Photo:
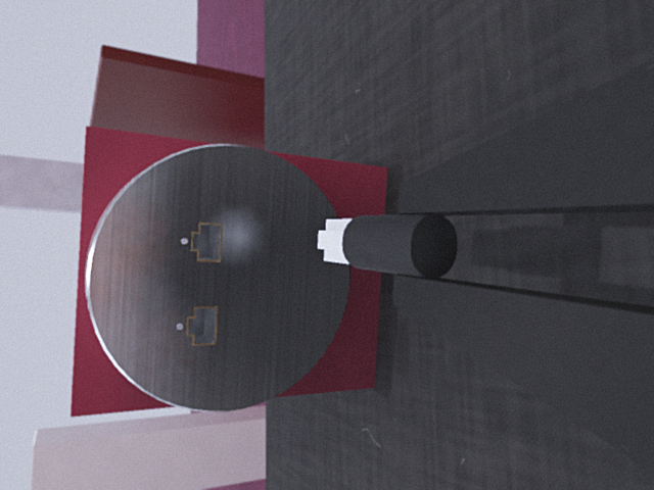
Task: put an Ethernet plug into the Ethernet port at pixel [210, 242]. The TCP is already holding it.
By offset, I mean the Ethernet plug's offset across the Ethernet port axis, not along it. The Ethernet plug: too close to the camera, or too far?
Too far
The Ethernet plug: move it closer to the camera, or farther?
Closer
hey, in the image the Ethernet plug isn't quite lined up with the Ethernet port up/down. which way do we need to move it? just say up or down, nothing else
down
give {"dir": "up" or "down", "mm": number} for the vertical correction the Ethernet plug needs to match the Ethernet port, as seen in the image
{"dir": "down", "mm": 3.7}
